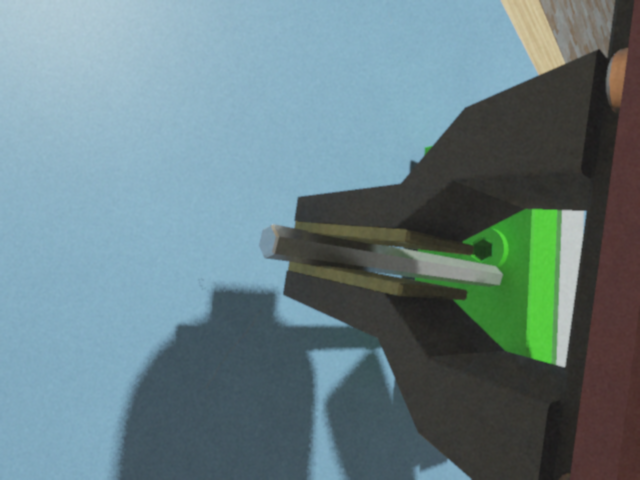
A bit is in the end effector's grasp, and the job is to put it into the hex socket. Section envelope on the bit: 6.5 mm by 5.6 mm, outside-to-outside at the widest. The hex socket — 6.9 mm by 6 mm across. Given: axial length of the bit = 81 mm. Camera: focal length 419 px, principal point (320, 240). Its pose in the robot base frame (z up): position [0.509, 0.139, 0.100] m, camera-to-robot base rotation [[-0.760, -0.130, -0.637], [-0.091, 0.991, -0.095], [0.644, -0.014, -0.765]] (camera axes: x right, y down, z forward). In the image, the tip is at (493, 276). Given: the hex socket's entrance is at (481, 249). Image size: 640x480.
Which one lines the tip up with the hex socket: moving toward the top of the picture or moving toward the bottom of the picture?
Up
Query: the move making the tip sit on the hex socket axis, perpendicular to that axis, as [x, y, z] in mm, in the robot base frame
[0.0, -8.4, -4.2]
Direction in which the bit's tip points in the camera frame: [0.76, 0.14, 0.63]
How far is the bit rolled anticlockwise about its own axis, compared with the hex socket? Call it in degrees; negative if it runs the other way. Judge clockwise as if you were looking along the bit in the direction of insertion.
-15
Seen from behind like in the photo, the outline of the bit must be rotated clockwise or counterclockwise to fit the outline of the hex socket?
counterclockwise
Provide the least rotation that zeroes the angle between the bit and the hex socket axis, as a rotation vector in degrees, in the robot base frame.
[0, 0, 0]
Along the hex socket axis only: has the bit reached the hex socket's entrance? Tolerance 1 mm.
Yes
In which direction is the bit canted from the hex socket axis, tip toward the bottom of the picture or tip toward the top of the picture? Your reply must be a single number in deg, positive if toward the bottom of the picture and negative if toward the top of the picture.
0
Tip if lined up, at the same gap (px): (481, 249)
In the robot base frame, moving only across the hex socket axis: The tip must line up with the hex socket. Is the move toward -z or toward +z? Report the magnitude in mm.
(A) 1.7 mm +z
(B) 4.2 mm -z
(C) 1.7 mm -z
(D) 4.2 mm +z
B
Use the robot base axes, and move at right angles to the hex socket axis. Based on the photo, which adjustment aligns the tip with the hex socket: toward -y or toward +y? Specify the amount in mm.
8.4 mm -y
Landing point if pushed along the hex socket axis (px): (493, 276)
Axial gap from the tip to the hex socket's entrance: 0.2 mm
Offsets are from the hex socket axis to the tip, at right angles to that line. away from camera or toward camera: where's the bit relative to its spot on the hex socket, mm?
toward camera, 5.5 mm
